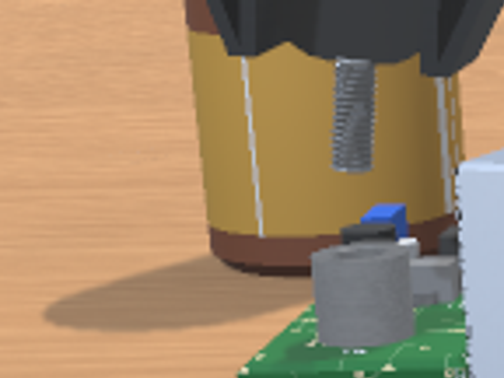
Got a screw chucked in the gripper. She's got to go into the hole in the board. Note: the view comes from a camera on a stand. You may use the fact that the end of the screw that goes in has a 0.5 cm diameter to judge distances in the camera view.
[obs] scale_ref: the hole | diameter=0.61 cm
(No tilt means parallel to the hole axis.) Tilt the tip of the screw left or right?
Right
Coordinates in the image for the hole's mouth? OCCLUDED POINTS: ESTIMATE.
(359, 252)
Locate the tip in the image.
(351, 168)
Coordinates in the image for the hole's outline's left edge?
(333, 254)
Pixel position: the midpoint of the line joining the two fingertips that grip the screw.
(353, 57)
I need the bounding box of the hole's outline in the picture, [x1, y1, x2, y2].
[333, 247, 385, 258]
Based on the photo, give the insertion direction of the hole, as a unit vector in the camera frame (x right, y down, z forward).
[0.07, 0.92, 0.39]
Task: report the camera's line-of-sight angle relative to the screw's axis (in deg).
77.8°
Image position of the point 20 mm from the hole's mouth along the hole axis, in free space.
(343, 73)
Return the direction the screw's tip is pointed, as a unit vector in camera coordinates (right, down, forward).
[-0.06, 0.90, 0.43]
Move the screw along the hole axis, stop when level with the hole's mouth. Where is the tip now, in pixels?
(359, 253)
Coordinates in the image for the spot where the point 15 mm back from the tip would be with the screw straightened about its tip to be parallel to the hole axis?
(339, 31)
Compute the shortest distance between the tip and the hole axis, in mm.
0 mm
